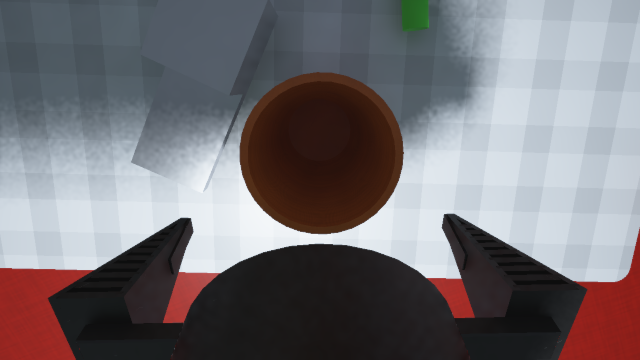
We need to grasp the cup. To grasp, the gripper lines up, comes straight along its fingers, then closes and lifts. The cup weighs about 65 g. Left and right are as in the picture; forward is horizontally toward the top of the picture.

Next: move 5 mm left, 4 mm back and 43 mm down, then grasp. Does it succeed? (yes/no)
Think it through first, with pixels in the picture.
Open fingertips: [208, 202] and [403, 199]
Their height above the table: 86 mm
Way in: clear.
The fingers overlap it by 22 mm from their tips.
They meet a corner or a slope.
That's too steep for friction to hold.
Answer: no

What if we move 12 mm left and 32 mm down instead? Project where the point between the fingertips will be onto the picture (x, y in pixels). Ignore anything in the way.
[291, 199]

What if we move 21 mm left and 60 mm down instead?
[278, 184]
